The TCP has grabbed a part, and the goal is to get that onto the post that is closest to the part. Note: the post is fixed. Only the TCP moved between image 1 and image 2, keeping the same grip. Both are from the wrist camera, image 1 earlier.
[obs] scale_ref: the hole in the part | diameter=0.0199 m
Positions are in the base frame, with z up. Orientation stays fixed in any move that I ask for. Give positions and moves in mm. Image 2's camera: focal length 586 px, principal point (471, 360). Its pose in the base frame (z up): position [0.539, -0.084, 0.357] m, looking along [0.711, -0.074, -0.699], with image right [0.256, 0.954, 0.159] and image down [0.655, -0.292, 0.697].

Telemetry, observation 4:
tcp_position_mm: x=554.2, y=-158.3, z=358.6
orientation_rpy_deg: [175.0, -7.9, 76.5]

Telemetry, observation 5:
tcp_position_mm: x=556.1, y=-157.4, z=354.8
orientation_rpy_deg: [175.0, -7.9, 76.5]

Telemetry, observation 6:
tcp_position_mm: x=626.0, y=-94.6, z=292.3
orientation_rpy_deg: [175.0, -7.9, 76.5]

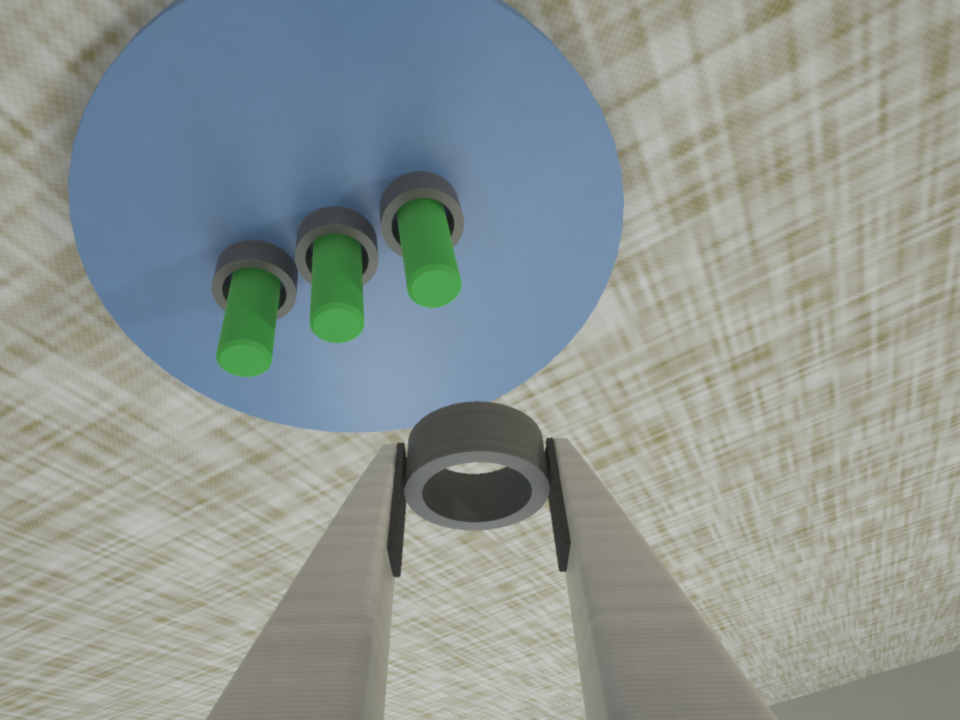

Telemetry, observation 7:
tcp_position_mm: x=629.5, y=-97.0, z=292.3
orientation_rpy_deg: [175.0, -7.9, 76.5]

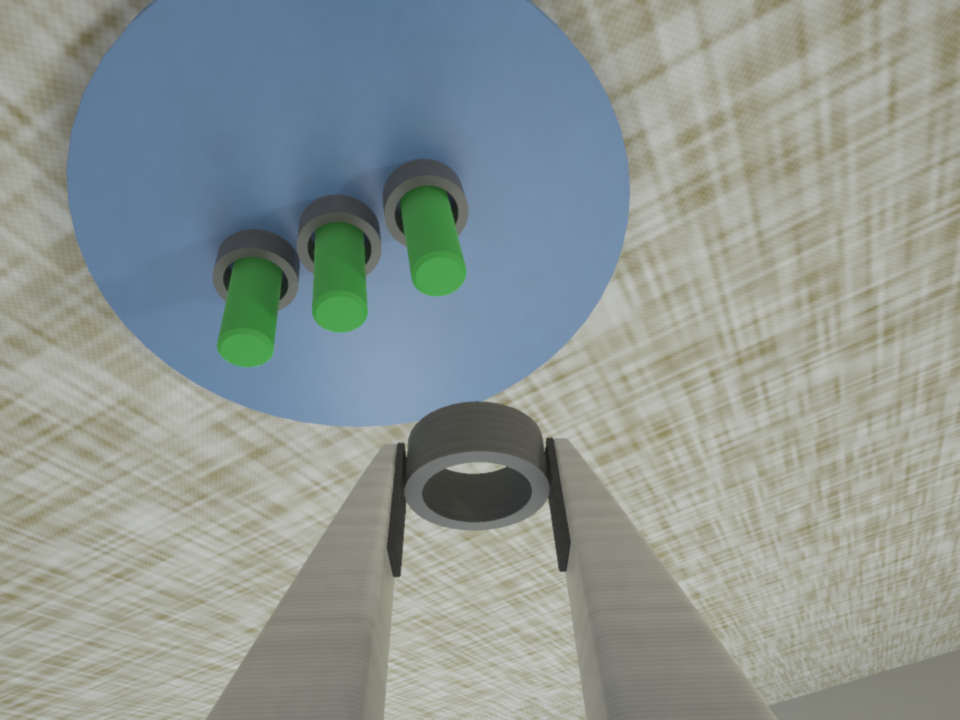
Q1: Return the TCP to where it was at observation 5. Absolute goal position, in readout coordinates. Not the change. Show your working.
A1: Now at x=629.5, y=-97.0, z=292.3
Move by x=-73.4, y=-60.4, z=62.5
x: 629.5 - 73.4 = 556.1
y: -97.0 - 60.4 = -157.4
z: 292.3 + 62.5 = 354.8
Answer: x=556.1, y=-157.4, z=354.8

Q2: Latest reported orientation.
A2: [175.0, -7.9, 76.5]

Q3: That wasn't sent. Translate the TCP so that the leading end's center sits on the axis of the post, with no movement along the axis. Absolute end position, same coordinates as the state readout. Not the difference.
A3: x=633.8, y=-98.0, z=292.3

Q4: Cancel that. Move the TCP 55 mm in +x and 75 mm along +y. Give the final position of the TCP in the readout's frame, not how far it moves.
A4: x=684.5, y=-22.0, z=292.3
